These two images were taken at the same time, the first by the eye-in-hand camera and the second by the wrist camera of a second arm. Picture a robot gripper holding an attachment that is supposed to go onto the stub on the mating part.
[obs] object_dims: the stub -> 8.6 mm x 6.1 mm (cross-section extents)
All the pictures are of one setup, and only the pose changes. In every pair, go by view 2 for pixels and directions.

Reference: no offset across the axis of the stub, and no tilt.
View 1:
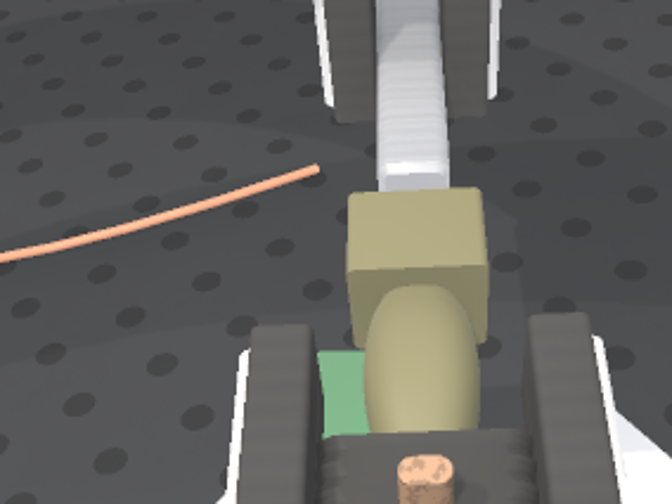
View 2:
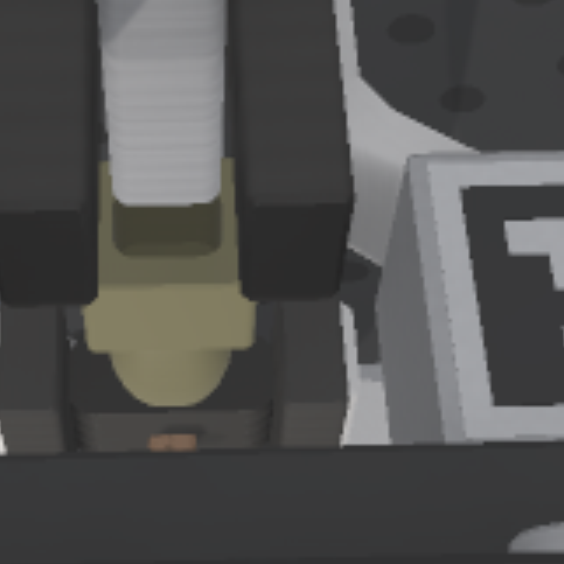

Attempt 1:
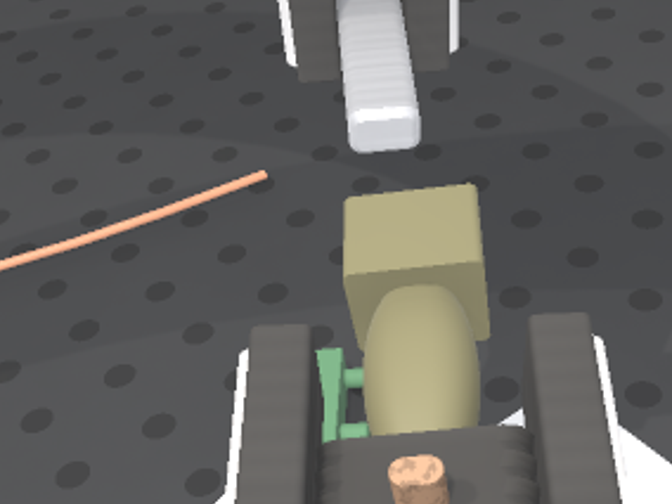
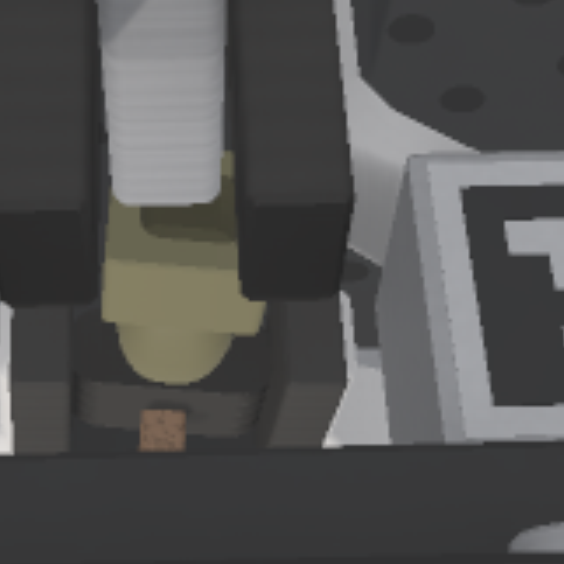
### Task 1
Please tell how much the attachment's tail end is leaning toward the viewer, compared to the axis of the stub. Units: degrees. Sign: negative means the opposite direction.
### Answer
-1

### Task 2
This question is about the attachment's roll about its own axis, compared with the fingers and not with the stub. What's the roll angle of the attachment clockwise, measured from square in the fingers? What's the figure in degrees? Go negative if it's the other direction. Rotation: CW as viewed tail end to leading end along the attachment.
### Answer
-5

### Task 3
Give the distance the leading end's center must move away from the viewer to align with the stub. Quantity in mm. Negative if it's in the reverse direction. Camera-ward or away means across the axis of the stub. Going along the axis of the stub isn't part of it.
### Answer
-4.2
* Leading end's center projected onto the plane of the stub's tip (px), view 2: (193, 131)
